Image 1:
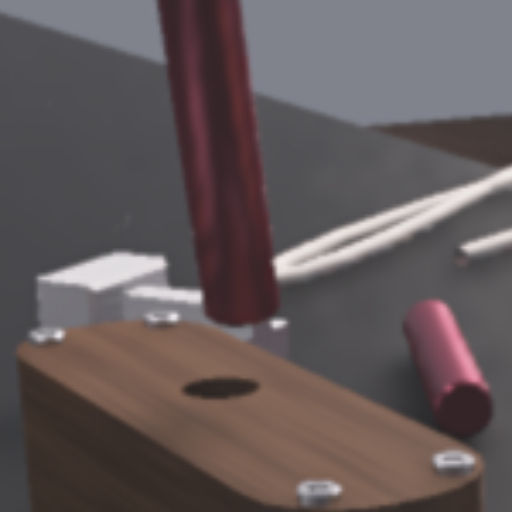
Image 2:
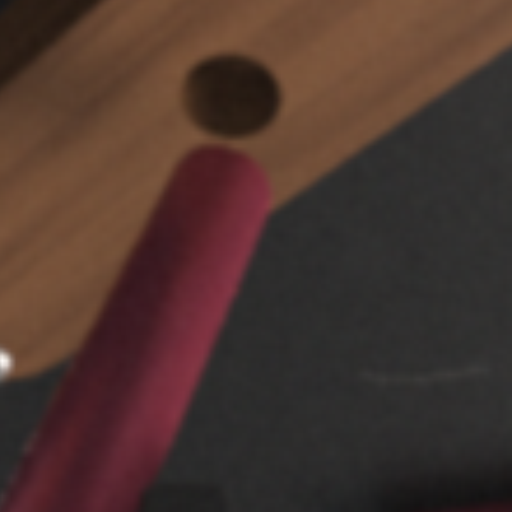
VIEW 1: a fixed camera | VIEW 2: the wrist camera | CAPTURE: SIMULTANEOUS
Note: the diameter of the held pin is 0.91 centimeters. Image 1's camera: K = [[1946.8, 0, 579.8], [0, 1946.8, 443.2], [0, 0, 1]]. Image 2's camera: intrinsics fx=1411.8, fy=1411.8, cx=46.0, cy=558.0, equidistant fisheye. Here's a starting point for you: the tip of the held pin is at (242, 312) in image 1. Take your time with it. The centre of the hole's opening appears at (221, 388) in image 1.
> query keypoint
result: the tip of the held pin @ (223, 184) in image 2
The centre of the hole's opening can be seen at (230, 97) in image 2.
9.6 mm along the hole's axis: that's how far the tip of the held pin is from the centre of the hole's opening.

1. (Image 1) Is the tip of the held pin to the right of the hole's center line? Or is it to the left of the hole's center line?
Right
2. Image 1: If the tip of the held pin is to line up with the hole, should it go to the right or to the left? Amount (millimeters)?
Left, 3.1 mm
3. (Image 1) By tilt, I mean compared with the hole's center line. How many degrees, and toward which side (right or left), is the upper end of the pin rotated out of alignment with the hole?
5° to the left
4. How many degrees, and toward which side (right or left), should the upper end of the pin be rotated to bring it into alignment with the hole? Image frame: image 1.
5° to the right
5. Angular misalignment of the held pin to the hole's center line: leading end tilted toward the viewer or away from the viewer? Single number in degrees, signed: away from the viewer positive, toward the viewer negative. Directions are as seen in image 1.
11
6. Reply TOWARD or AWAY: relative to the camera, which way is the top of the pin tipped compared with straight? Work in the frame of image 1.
TOWARD
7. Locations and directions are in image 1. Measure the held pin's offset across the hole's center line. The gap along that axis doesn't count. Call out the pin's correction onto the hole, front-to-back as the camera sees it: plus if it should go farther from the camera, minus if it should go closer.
+1.3 mm
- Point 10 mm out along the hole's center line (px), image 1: (216, 307)
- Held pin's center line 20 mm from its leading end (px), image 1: (220, 154)
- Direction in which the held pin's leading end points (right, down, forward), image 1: [0.04, 0.87, 0.49]
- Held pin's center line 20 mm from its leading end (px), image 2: (158, 321)
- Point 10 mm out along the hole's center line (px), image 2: (225, 156)
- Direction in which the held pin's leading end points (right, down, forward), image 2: [0.34, -0.72, 0.60]
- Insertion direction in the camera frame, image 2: [0.14, -0.76, 0.63]
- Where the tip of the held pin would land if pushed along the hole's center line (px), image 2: (227, 127)
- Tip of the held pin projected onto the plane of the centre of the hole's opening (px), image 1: (247, 389)
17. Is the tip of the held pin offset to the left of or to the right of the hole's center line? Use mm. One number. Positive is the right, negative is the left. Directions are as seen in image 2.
-0.1
